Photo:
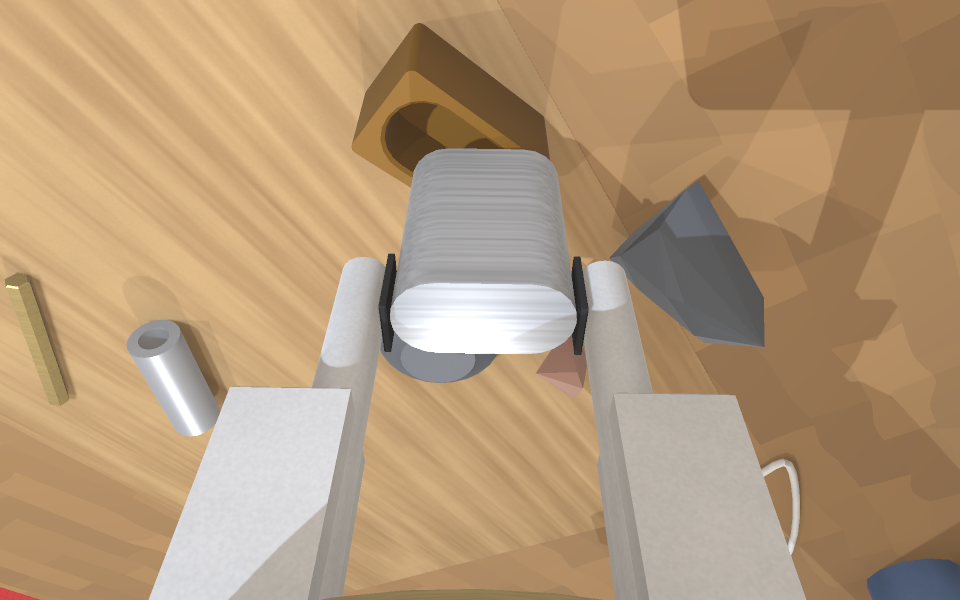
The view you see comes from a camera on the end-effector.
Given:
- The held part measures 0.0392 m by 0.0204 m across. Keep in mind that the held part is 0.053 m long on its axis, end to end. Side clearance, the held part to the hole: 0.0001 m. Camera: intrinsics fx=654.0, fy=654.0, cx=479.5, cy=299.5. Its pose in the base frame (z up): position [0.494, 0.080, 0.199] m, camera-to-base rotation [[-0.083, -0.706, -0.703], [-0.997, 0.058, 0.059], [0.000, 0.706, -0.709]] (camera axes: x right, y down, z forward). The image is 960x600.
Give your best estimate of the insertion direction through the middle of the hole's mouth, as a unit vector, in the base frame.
[0.00, 0.00, -1.00]

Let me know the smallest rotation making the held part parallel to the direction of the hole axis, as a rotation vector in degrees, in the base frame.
[1, -2, 0]

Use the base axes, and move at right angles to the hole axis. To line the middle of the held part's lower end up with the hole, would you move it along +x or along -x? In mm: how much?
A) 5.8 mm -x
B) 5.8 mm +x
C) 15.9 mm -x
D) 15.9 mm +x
B

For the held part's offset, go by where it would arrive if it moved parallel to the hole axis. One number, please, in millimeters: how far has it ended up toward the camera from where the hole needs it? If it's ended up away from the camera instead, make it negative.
-4.9 mm

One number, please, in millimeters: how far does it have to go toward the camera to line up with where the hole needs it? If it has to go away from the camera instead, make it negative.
+4.9 mm

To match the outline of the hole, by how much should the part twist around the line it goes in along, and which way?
Clockwise, 38°.

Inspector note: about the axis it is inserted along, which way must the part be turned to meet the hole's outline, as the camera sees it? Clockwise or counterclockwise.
clockwise
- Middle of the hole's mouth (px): (453, 160)

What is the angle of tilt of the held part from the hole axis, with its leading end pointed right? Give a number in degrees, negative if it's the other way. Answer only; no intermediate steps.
1

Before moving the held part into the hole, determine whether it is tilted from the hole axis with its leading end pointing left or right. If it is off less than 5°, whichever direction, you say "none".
none
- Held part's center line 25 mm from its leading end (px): (484, 239)
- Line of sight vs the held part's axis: 32°
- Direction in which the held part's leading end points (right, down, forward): [0.01, -0.68, 0.74]

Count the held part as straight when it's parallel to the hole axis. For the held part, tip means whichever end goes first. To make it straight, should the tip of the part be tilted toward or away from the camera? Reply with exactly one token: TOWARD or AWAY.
TOWARD

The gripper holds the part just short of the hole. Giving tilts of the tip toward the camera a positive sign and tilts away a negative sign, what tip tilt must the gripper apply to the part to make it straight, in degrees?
+2°
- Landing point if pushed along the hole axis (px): (485, 176)
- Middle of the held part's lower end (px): (485, 182)
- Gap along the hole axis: 2.7 mm

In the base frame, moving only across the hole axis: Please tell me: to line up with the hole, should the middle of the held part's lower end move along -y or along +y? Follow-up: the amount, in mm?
8.1 mm +y

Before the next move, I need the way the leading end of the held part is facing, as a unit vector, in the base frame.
[-0.04, -0.01, -1.00]
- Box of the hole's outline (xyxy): [384, 105, 518, 209]
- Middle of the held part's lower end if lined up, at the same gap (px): (452, 166)
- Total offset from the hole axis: 10.0 mm
